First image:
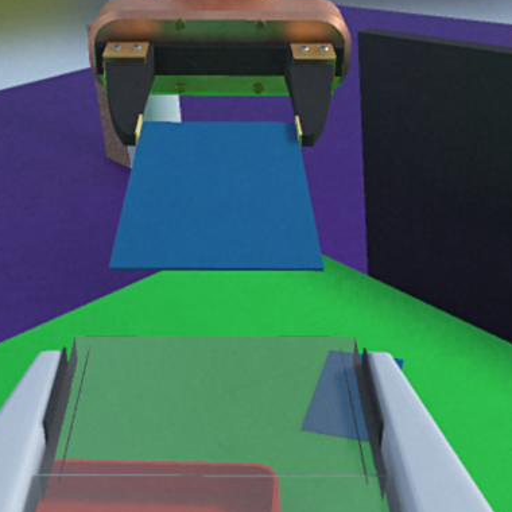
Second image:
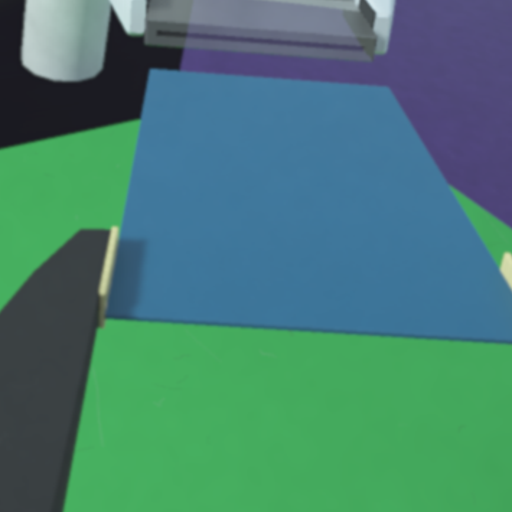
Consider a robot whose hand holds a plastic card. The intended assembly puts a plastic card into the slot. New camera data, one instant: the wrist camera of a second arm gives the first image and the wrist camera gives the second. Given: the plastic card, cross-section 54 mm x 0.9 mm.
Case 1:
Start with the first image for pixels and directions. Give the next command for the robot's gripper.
It's lined up and straight, so slide it straight in.
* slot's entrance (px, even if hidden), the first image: (215, 347)
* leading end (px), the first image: (216, 269)
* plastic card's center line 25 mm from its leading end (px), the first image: (217, 215)
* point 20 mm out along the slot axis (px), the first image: (216, 289)
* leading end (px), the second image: (269, 79)
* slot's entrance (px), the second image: (261, 41)
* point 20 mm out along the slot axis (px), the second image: (267, 67)
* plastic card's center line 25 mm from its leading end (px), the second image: (280, 125)
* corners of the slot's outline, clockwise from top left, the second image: (159, 30), (362, 46), (361, 51), (159, 35)
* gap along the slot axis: 28.0 mm
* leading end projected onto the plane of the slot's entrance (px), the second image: (261, 41)
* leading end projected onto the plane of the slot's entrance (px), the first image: (215, 347)
